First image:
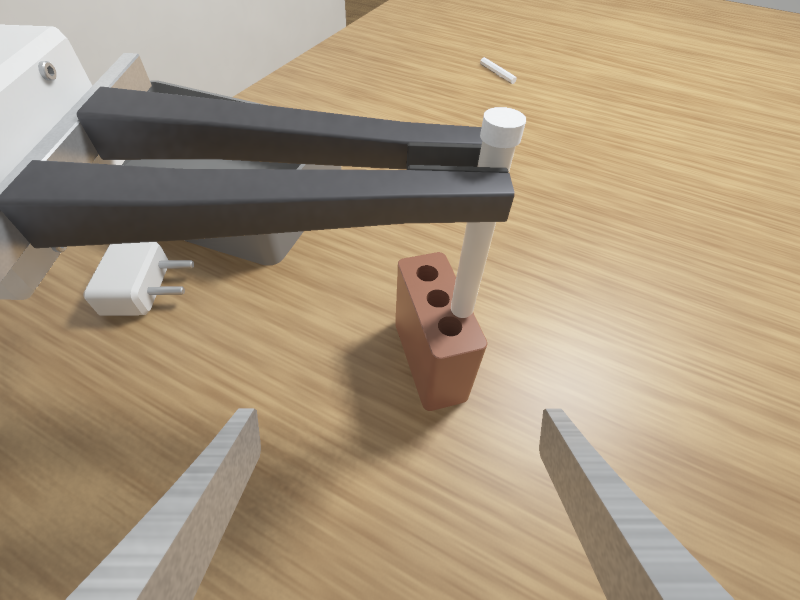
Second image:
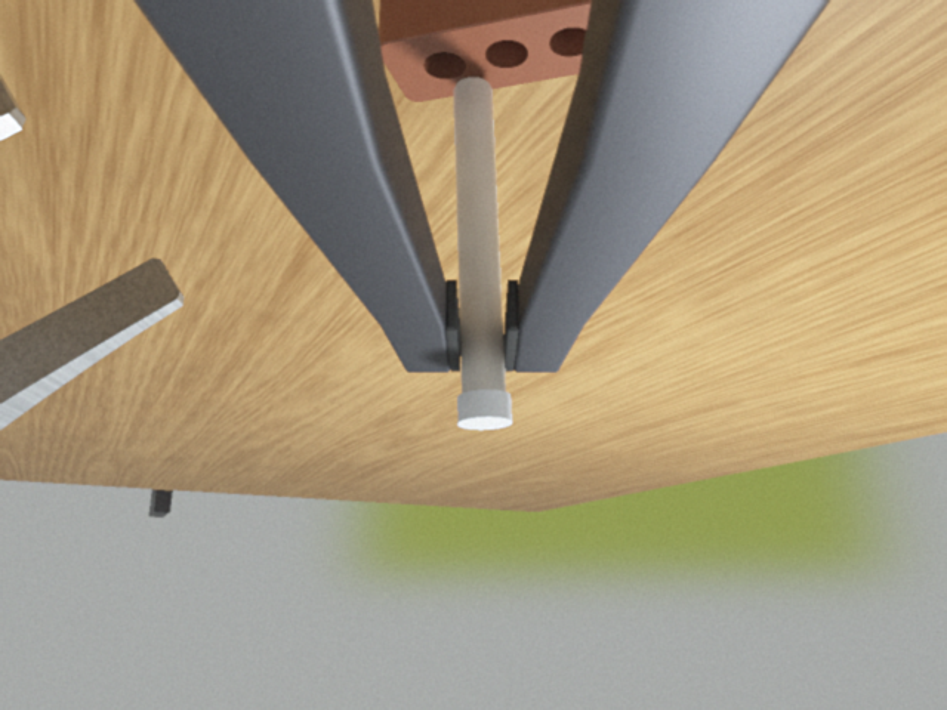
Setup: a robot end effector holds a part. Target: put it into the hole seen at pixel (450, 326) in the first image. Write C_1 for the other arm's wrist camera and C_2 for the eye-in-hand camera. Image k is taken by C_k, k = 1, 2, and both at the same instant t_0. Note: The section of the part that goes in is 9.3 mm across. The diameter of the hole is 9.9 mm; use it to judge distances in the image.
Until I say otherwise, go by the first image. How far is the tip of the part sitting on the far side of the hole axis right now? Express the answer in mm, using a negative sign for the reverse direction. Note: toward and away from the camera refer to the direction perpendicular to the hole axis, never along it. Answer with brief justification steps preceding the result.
The first image: tip at (461, 309), hole at (450, 326)
The second image: tip at (472, 88), hole at (444, 66)
Let g be the gap along the axis, d the offset away from the first image's camera, and s the offset to the right in the first image
s ≈ 3.1 mm
In the first image it looks 7.5 mm out along the axis: 0.59 g + 0.81 d - 0.01 s = 7.5
In the second image it looks 6.7 mm across the axis (right is positive): 0.98 d - 0.2 s = 6.7
Solving: g = 2.5 mm, d = 7.5 mm
Answer: 7.5
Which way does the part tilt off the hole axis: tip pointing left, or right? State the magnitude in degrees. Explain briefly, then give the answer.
Tip at (461, 309)
50 mm back along its center line: (483, 210)
If it were straight, that would be at (484, 214)
The difference has a component of 1.3 px left
At about 3.18 px/mm, that's 1.3 / 3.18 = 0.4 mm
Its tail end leans asin(0.4 / 50) = 0° that way
Answer: 0°
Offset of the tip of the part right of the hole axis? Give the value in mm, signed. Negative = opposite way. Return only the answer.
3.1
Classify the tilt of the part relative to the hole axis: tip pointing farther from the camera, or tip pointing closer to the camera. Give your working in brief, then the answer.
If it were straight, the part would be seen about 38° from end-on
It's seen about 40° from end-on
Its tail end leans 40 - 38 = 2° farther from the camera, so its tip points closer to the camera
Answer: Closer
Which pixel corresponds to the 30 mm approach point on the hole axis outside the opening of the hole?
(460, 276)
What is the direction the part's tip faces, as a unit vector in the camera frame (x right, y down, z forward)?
[-0.03, 0.65, 0.76]
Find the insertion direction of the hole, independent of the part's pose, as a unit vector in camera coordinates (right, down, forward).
[-0.03, 0.62, 0.78]
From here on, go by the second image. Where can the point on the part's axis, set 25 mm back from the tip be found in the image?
(476, 182)
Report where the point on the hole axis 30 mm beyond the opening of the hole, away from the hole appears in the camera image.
(442, 181)
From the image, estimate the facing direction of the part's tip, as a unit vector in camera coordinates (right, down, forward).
[-0.03, -0.95, 0.30]
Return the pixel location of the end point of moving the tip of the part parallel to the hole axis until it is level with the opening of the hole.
(472, 79)
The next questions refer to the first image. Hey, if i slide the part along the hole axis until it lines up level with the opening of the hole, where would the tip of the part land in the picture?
(460, 313)
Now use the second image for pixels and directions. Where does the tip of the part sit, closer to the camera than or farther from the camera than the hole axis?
Farther
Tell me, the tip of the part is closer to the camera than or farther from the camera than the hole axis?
Farther
